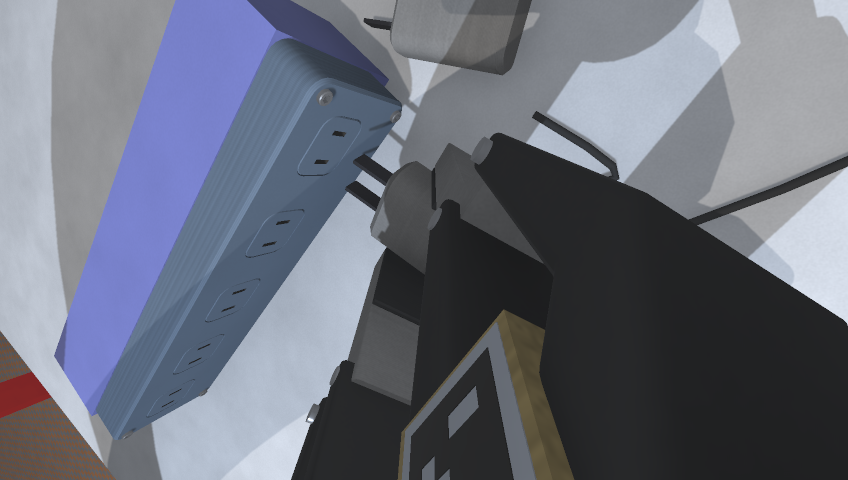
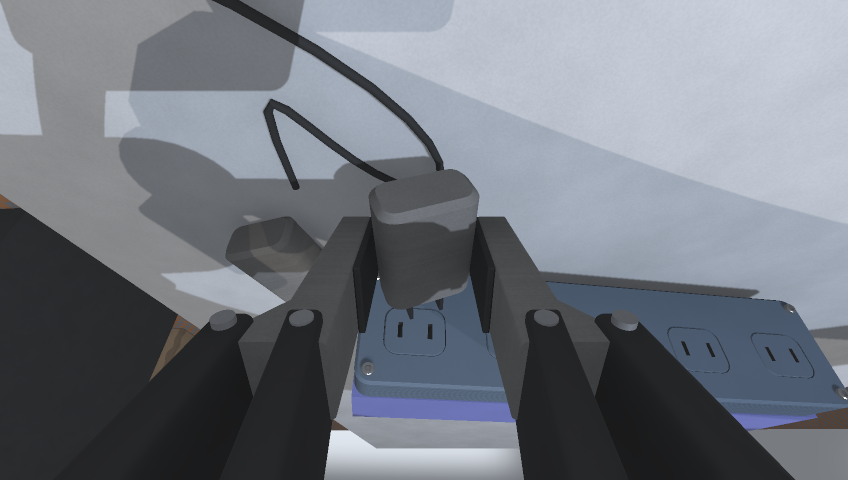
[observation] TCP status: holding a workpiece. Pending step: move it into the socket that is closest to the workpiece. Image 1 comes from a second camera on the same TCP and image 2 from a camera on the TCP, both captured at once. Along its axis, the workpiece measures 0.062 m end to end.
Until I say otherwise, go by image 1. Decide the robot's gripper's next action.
Swing the workpiece's rear end 11 degrees left and 4 degrees towards the camera, pivoting on its tip. Turn it 20 degrees clockwise, as seen from its rear end. Shift the workpiece 6 mm towards the camera. Then guide it straight in.
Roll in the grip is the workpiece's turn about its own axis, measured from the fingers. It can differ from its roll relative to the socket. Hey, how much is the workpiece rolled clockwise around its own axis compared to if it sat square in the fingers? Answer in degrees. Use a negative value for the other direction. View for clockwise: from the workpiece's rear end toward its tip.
-20
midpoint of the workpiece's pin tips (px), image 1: (353,171)
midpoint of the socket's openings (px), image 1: (330,148)
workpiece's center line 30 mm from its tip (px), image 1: (419,218)
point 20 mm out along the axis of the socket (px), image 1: (366,186)
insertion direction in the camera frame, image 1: [-0.67, -0.71, 0.19]
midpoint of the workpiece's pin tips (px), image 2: (423,308)
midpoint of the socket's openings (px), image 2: (415,330)
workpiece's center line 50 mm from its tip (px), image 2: (423,219)
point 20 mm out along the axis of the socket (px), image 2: (421,310)
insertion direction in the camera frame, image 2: [-0.14, 0.58, 0.80]
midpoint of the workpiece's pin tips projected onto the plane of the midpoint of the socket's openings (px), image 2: (420,318)
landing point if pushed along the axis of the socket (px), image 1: (337,153)
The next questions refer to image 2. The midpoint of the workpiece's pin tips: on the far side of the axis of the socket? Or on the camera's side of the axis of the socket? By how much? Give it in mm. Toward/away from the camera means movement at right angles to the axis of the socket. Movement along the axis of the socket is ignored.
far side, 6 mm
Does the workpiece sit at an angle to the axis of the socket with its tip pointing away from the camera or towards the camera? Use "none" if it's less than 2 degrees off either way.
towards
